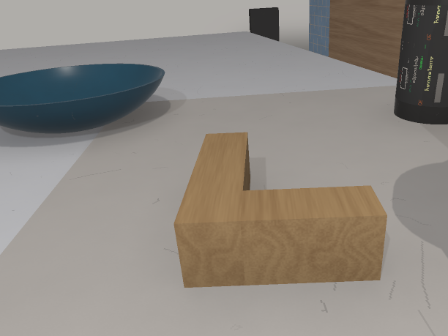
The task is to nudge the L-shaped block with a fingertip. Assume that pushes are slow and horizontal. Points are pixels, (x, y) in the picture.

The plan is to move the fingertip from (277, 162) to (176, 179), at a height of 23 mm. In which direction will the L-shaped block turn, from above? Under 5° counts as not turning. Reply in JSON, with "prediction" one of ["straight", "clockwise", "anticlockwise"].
{"prediction": "anticlockwise"}
